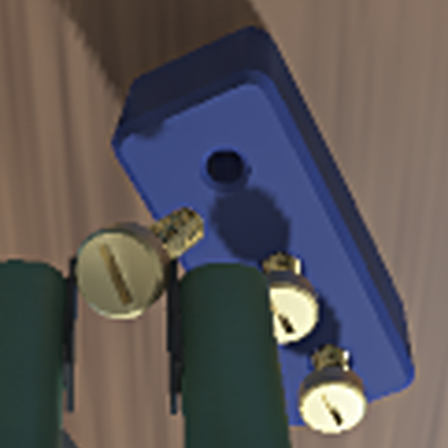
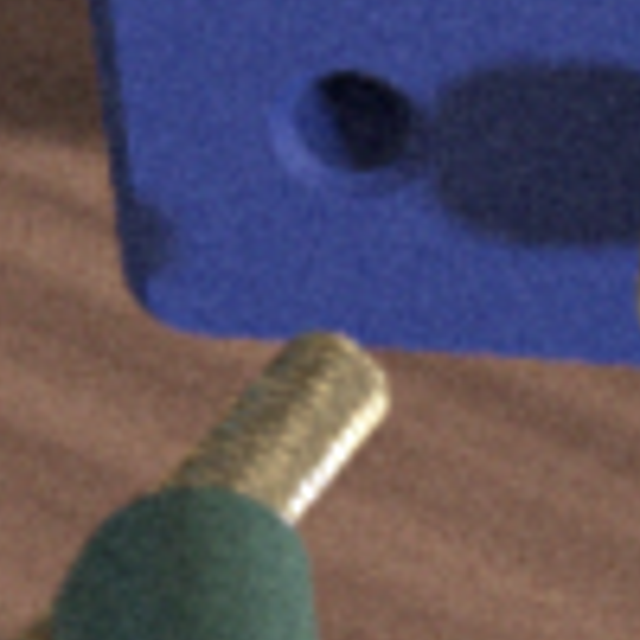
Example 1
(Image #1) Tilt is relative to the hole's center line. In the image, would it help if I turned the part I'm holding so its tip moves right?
No
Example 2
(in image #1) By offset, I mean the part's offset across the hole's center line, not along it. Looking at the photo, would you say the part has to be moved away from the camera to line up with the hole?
No
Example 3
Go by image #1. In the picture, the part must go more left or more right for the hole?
More right
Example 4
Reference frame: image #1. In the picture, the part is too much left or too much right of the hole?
Too much left
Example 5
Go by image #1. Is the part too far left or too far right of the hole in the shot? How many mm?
Left, 4.8 mm
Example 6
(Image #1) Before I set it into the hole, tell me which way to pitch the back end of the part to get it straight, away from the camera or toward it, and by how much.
Away from the camera by 17.6°
